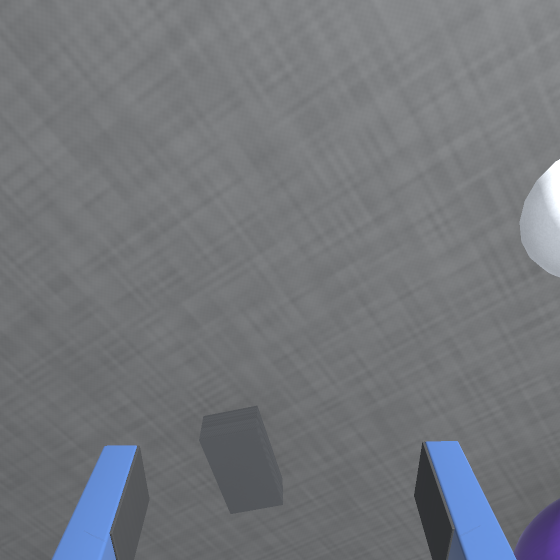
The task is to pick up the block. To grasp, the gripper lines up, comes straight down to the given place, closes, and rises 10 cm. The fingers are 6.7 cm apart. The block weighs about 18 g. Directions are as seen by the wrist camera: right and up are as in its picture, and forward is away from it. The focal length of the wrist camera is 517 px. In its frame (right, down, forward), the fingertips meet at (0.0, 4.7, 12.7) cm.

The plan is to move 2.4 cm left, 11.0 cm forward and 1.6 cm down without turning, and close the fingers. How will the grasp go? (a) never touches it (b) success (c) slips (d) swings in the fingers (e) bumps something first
b

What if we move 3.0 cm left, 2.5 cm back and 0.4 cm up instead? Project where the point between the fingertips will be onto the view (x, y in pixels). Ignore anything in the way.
(127, 499)

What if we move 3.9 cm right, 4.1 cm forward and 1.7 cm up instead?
(401, 373)

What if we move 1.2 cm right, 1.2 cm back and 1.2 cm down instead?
(333, 544)

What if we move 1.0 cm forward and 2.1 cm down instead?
(281, 534)
